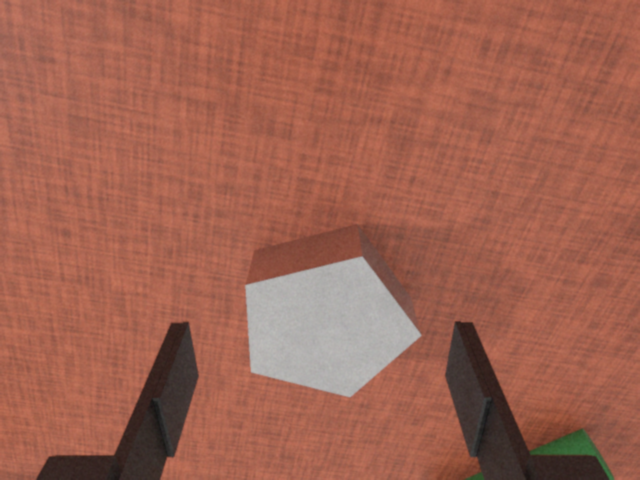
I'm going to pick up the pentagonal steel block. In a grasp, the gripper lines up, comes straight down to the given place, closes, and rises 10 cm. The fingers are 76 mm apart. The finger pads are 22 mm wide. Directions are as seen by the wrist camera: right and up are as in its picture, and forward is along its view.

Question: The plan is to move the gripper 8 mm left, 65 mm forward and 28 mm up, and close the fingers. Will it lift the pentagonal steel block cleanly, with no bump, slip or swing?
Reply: No

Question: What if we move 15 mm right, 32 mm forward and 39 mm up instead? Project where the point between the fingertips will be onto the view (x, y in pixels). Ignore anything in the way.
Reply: (363, 222)
